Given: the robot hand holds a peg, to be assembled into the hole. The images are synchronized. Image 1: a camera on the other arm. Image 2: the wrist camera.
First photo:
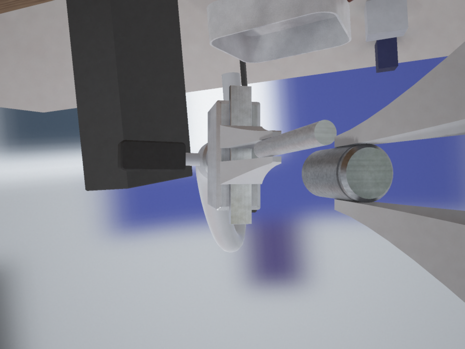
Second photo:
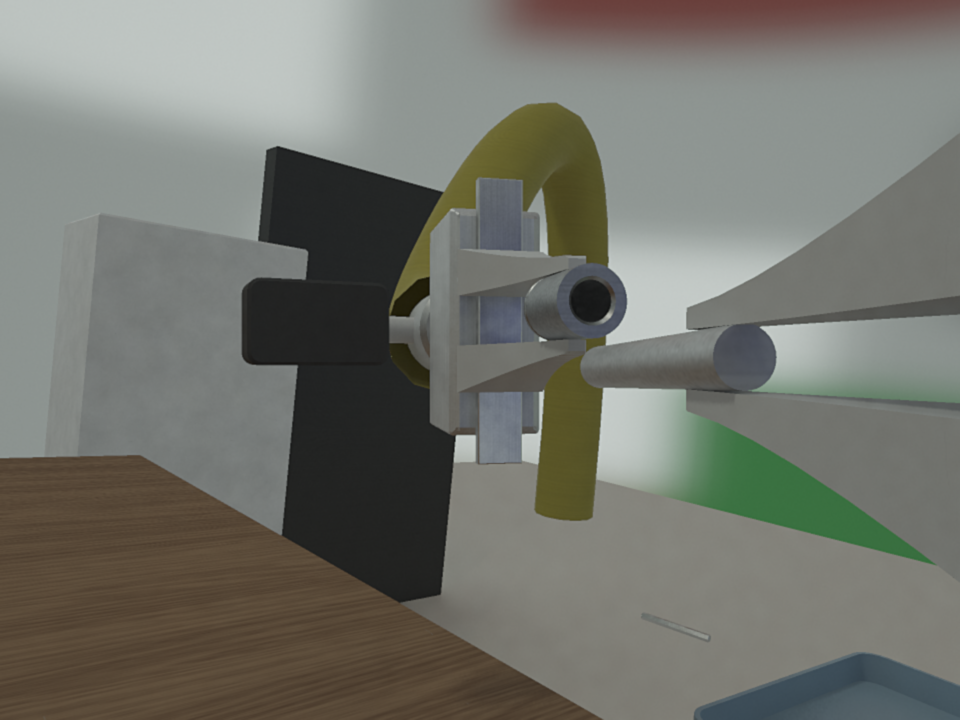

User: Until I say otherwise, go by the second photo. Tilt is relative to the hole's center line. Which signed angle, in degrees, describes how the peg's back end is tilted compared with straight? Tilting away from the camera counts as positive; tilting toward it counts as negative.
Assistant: -4°
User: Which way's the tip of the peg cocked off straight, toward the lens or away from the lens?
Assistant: Away
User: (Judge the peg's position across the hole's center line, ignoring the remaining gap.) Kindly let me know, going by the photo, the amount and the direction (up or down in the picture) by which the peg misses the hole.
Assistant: Down, 17.8 mm
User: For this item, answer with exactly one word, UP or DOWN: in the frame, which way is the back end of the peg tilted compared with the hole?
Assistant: UP
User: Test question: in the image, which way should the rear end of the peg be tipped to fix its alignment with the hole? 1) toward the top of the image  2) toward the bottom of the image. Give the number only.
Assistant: 2
